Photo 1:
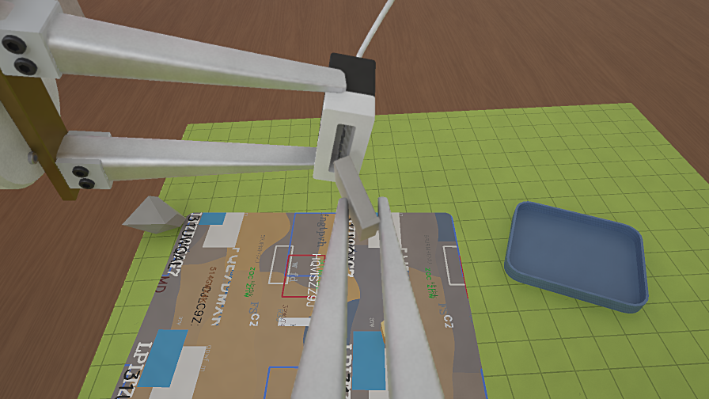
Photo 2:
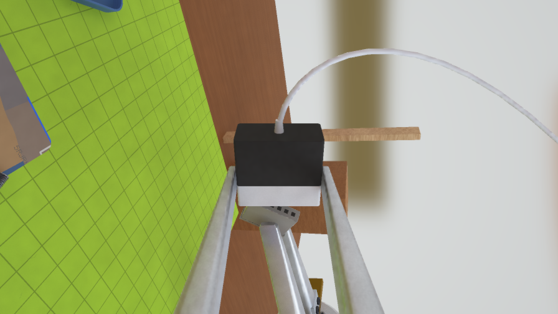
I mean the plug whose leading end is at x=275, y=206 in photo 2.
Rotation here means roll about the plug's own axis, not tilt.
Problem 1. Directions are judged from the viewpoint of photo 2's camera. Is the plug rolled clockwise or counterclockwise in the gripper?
Counterclockwise
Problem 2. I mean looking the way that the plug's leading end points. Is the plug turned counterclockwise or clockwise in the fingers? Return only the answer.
Clockwise
